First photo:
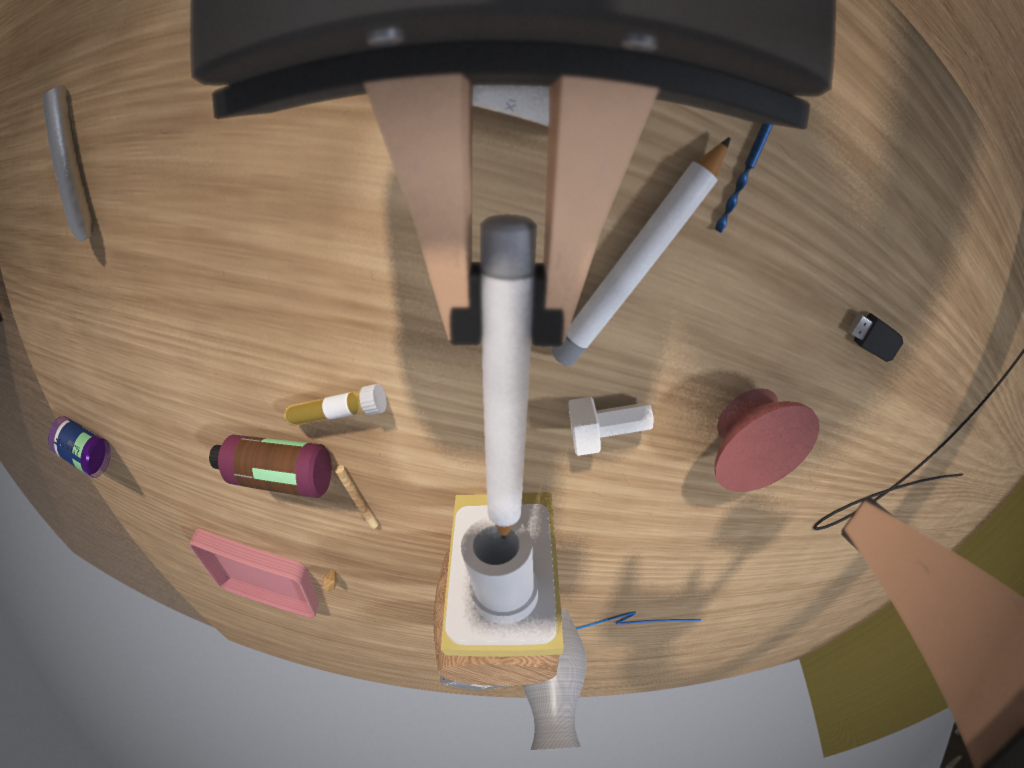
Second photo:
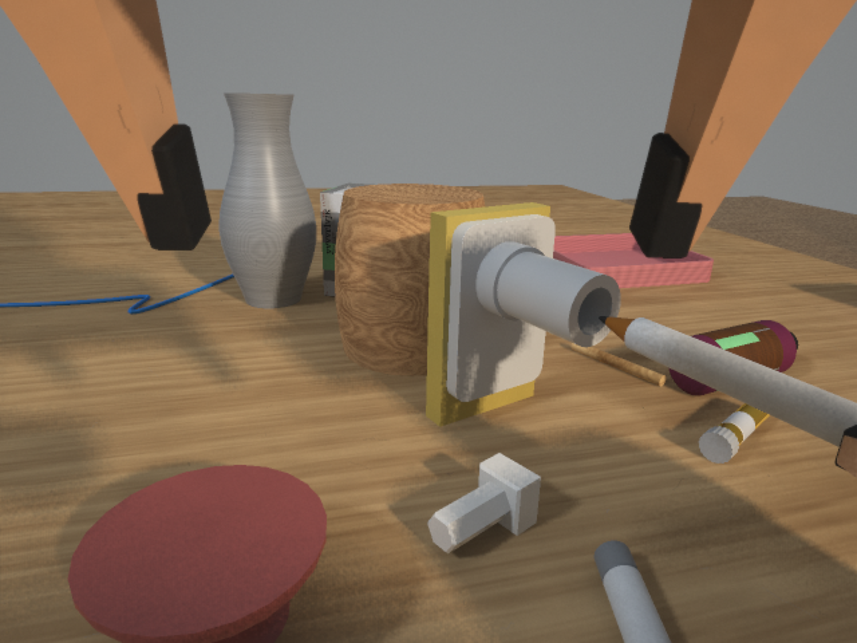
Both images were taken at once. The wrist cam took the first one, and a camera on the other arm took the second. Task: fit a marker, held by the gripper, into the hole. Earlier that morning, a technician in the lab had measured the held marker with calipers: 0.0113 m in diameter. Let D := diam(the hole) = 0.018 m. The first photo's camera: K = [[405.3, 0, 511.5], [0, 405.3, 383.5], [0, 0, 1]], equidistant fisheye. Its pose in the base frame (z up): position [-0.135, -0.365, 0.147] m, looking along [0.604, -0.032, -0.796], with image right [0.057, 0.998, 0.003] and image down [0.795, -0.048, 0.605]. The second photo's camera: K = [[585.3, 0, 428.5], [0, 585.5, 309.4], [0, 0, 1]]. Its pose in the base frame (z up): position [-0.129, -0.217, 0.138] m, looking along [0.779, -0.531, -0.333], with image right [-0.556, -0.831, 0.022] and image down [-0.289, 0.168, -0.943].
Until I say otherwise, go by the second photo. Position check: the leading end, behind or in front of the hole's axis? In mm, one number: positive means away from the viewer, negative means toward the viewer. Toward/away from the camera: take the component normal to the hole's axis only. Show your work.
The second photo: leading end at (599, 317), hole at (595, 311)
The first photo: leading end at (503, 537), hole at (496, 544)
Let g be the gap along the axis, d the offset away from the second photo's camera, and s the offset downward in the second photo
s ≈ 1.4 mm
In the second photo it looks 2.2 mm out along the axis: 0.8 g + 0.6 d = 2.2
In the first photo it looks 3.3 mm across the axis (right is positive): -0.84 d + 0.55 s = 3.3
Solving: g = 5.0 mm, d = -3.0 mm
=> -3.0
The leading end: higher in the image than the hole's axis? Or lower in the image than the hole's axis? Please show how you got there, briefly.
Leading end at (599, 317), hole at (595, 311)
Gap along the axis ≈ 5.0 mm
Pushed straight in, it lands at (589, 313)
Its miss has a component of 4.0 px toward the bottom of the picture
Scale that way ≈ 2.8 px/mm
Offset = 4.0 / 2.8 = 1.4 mm
=> Lower
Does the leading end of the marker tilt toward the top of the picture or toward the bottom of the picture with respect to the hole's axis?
Up
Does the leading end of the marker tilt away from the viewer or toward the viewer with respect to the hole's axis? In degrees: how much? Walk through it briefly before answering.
If it were straight, the marker would be seen about 54° from end-on
It's seen about 50° from end-on
Its rear end leans 54 - 50 = 4° toward the viewer, so its leading end points away from the viewer
=> 4° away
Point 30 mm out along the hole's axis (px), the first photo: (488, 498)
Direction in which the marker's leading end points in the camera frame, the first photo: [-0.02, 0.80, 0.60]
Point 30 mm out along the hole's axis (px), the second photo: (668, 338)
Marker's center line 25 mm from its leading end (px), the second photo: (657, 342)
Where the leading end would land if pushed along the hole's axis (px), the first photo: (504, 544)
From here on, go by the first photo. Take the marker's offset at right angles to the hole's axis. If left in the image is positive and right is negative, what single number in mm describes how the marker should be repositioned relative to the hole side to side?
+3.3 mm
